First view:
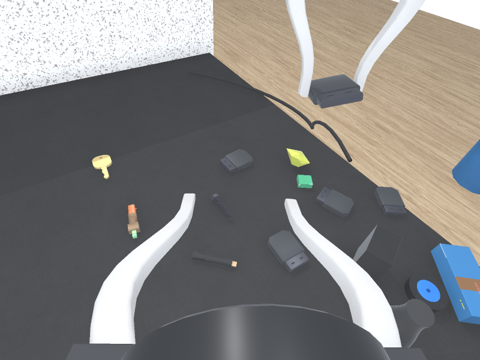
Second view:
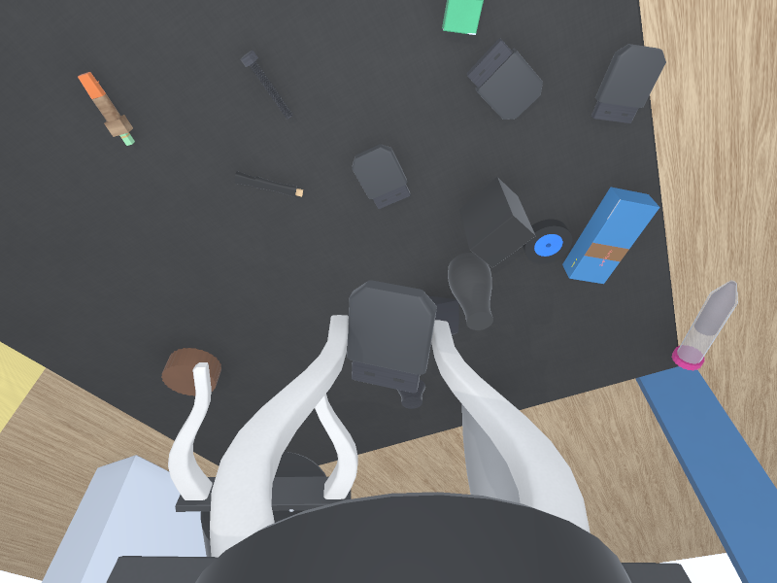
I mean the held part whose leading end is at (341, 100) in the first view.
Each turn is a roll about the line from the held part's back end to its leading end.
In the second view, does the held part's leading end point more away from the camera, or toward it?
away
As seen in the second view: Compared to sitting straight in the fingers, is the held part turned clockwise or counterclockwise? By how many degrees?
clockwise, 15°
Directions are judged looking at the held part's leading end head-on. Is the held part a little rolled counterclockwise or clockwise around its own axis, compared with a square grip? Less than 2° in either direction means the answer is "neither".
counterclockwise
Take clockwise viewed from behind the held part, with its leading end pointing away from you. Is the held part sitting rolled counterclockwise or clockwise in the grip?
clockwise
